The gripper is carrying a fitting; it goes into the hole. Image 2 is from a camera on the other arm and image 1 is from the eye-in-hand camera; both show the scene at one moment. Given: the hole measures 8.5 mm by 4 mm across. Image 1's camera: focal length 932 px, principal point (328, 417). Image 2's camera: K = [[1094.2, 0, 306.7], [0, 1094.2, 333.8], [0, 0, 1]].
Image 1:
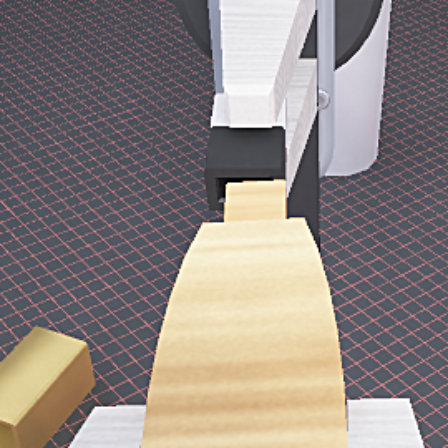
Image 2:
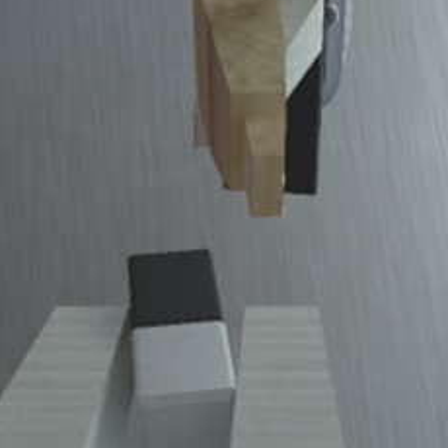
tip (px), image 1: (257, 192)
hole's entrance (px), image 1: (244, 189)
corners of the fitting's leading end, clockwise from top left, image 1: (228, 182), (283, 179), (285, 201), (231, 204)
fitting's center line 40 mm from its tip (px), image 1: (251, 392)
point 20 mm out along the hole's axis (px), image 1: (237, 267)
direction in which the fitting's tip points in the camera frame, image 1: [-0.04, -0.74, 0.68]
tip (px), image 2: (268, 186)
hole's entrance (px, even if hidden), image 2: (173, 306)
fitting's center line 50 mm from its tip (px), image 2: (231, 31)
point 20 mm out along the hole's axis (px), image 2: (163, 215)
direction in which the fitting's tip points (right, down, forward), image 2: [0.14, 0.58, -0.80]
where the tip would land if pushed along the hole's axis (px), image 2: (291, 266)
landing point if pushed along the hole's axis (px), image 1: (262, 123)

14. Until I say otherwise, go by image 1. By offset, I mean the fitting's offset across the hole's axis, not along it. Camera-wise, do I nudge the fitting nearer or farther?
farther

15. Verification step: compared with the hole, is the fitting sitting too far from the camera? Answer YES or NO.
NO

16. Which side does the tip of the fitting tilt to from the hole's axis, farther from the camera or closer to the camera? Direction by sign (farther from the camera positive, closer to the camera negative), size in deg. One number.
1.5

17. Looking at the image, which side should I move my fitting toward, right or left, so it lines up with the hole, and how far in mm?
Left, 1.9 mm

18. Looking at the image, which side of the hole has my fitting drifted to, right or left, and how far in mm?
Right, 1.9 mm

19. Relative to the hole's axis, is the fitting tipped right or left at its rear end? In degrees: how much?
right, 1.7°

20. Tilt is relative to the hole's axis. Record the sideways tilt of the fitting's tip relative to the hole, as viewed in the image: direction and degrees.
Left, 1.7°

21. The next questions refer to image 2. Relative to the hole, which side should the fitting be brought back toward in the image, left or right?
Left

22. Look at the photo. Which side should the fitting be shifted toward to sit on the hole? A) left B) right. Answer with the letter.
A
